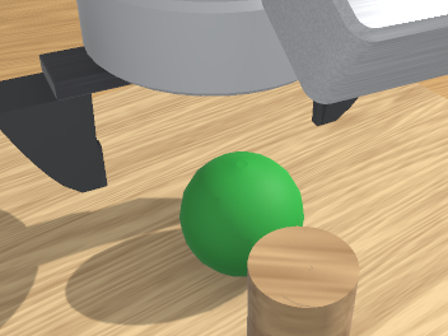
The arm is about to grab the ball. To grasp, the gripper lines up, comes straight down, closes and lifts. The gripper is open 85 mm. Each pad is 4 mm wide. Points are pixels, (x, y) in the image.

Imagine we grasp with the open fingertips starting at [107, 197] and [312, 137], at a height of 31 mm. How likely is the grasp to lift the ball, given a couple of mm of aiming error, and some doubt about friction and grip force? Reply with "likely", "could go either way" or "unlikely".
unlikely
